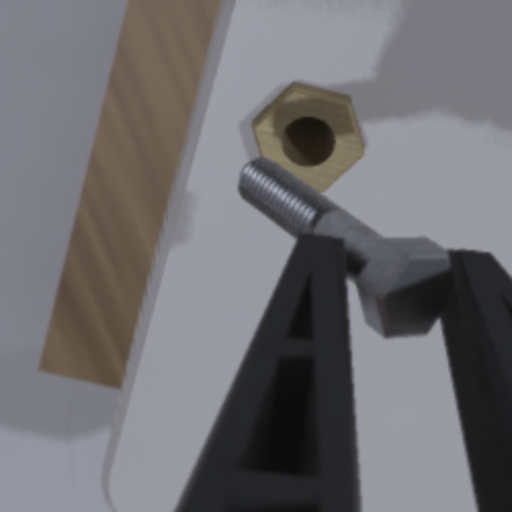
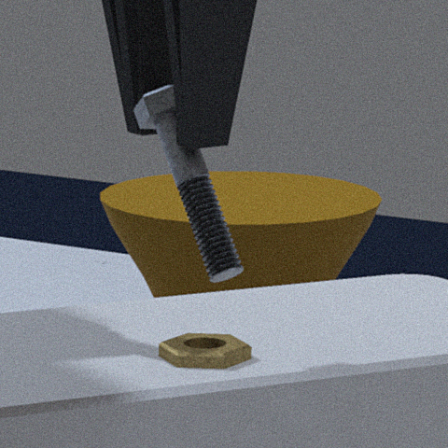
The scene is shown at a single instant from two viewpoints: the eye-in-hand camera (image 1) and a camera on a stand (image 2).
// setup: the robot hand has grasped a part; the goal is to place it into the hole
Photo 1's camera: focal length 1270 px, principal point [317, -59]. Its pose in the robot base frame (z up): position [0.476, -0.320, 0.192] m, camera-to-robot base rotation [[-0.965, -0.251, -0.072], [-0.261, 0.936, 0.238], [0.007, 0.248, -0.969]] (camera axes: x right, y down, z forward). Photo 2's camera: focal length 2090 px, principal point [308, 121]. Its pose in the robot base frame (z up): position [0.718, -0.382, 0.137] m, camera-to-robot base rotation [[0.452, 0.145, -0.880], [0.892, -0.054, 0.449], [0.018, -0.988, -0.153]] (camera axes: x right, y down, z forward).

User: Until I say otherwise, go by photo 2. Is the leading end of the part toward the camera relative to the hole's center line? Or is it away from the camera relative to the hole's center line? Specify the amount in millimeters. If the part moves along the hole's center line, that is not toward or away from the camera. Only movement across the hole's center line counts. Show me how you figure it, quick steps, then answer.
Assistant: Photo 2: tip at [227, 275], hole at [205, 343]
Photo 1: tip at [257, 178], hole at [308, 142]
Let g be the gap along the axis, d the offset away from photo 2's camera, and s the offset to the right in photo 2
s ≈ 2.9 mm
In photo 2 it looks 9.1 mm out along the axis: 0.97 g + 0.26 d = 9.1
In photo 1 it looks -5.2 mm across the axis (right is positive): 0.77 d - 0.64 s = -5.2
Solving: g = 10.5 mm, d = -4.3 mm
Answer: 4.3 mm toward
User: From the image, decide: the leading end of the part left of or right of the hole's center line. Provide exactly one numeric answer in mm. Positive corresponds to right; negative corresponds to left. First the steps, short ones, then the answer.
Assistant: Tip at [227, 275], hole at [205, 343]
Gap along the axis ≈ 10.6 mm
Pushed straight in, it lands at [226, 351]
Its miss has a component of 21.1 px right
Scale that way ≈ 7.29 px/mm
Offset = 21.1 / 7.29 = 2.9 mm
Answer: 2.9
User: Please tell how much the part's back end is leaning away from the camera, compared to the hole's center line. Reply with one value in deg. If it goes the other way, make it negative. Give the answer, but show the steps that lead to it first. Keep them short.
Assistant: If it were straight, the part would be seen about 77° from end-on
It's seen about 102° from end-on
Its back end leans 102 - 77 = 25° away from the camera, so its tip points toward the camera
Answer: 25
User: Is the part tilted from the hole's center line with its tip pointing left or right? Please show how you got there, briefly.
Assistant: Tip at [227, 275]
20 mm back along its center line: [179, 142]
If it were straight, that would be at [228, 130]
The difference has a component of 49.9 px left
At about 7.36 px/mm, that's 49.9 / 7.36 = 6.8 mm
Its back end leans asin(6.8 / 20) = 20° that way, so its tip points right
Answer: right
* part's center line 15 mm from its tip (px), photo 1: [339, 238]
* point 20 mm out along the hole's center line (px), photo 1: [308, 227]
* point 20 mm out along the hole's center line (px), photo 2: [206, 200]
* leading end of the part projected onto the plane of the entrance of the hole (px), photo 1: [260, 137]
